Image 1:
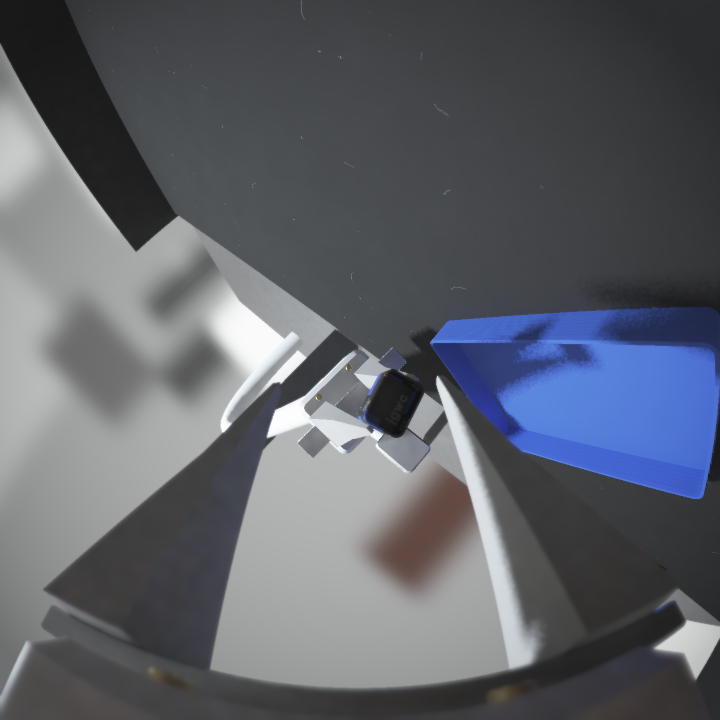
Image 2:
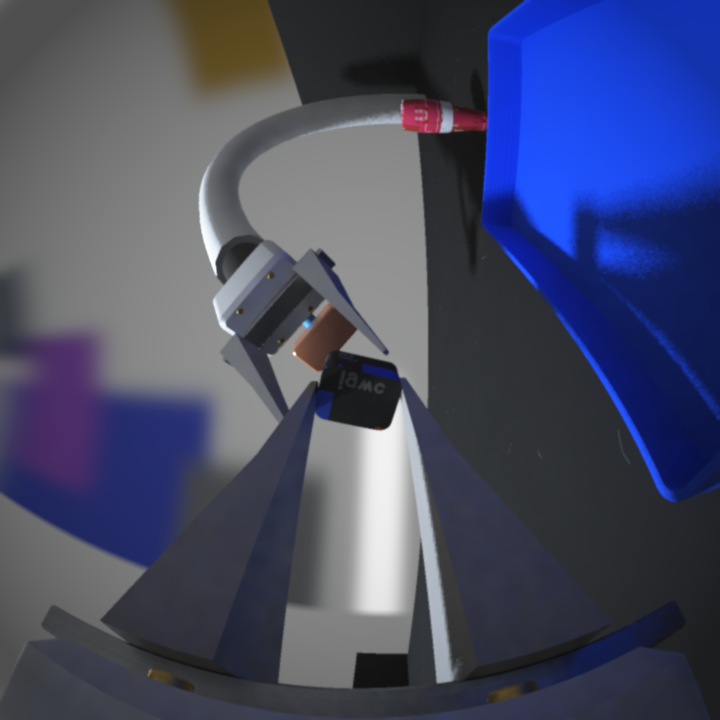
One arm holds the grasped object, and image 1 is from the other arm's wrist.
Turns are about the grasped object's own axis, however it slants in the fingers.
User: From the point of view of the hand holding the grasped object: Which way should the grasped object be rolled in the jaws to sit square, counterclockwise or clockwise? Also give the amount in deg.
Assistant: counterclockwise, 16°
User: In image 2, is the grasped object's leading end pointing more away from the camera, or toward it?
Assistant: away
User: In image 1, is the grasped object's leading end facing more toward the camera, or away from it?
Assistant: toward
